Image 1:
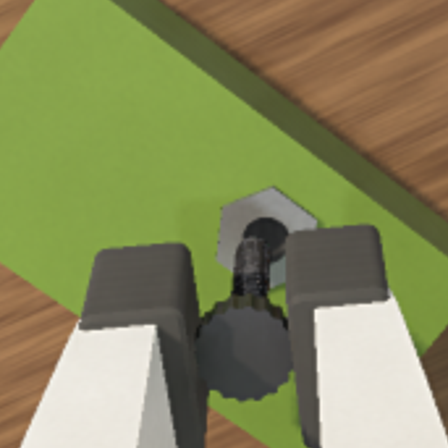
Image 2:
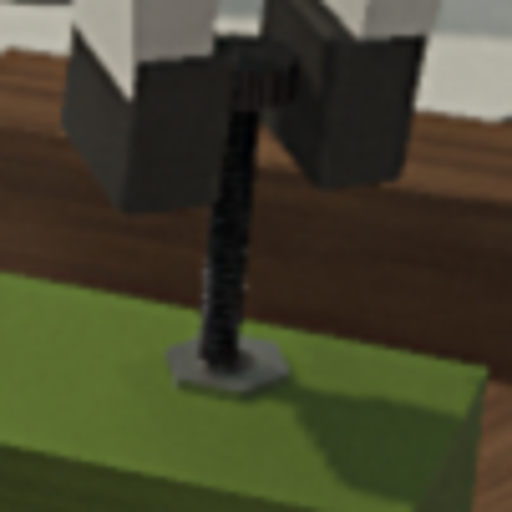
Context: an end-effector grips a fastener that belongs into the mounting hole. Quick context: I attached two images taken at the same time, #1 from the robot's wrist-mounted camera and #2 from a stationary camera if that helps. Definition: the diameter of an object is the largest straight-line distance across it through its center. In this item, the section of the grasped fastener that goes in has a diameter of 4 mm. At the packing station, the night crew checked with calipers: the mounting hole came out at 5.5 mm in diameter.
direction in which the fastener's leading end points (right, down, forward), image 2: [-0.13, 0.94, 0.33]
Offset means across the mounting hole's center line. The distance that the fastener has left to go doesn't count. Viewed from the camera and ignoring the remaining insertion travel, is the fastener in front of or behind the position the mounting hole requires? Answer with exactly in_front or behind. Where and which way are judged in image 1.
behind
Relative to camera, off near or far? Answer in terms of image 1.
Far
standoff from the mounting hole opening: 0.7 mm
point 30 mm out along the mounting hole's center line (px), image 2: (250, 61)
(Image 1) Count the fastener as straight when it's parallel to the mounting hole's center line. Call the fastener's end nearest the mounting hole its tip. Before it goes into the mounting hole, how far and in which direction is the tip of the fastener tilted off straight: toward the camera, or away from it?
2° toward the camera
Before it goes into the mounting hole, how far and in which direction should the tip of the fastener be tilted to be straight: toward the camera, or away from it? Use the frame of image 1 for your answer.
2° away from the camera
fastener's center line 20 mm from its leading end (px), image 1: (248, 314)
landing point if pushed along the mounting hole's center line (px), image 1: (253, 251)
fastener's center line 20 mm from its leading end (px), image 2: (235, 165)
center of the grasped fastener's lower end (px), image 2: (217, 360)
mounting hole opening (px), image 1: (266, 240)
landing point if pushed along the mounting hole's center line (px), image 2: (216, 367)
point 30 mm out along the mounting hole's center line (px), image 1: (260, 325)
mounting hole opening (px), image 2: (227, 360)
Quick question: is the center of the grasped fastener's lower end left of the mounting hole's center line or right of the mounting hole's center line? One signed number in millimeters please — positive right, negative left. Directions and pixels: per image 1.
-1.3
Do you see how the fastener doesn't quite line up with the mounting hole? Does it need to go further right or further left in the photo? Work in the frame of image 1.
It needs to go further right.
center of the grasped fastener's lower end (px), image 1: (253, 252)
